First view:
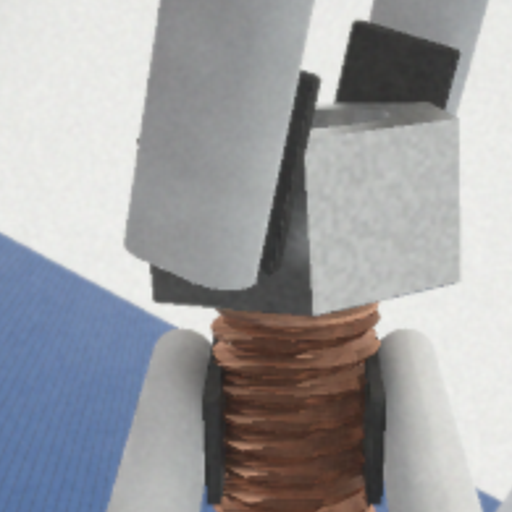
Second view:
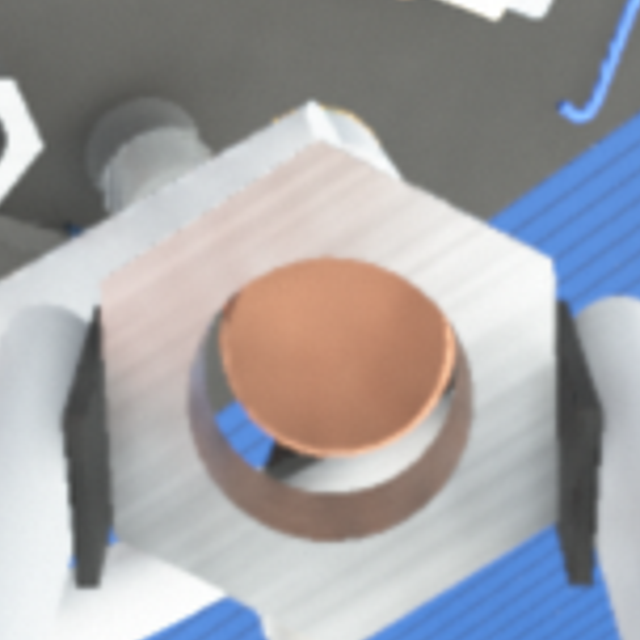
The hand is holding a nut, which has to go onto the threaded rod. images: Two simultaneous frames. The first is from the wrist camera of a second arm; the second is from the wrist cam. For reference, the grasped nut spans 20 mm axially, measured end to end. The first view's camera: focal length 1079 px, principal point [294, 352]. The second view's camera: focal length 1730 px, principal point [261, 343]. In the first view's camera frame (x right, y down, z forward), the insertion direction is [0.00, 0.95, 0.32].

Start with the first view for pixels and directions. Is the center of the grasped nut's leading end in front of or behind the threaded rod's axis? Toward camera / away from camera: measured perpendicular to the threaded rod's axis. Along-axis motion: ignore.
In front
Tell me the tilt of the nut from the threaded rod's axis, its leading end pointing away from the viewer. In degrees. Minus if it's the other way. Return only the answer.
-1
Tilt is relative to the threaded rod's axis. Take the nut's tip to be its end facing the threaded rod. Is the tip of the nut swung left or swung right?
It's swung right.
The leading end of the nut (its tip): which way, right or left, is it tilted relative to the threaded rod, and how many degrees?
Right, 3°
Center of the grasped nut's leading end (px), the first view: [302, 272]
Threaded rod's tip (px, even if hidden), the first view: [295, 292]
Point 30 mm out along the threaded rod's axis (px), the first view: [295, 67]
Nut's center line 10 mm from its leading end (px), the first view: [298, 199]
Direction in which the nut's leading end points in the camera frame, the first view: [0.06, 0.95, 0.31]
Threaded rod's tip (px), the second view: [337, 344]
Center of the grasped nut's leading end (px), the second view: [329, 367]
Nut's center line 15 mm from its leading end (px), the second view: [330, 391]
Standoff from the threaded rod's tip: 3.2 mm
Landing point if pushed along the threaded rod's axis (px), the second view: [329, 361]
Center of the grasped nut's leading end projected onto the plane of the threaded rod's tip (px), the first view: [302, 295]
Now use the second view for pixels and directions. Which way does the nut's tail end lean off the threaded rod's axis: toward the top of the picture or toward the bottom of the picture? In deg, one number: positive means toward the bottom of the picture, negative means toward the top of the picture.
-3
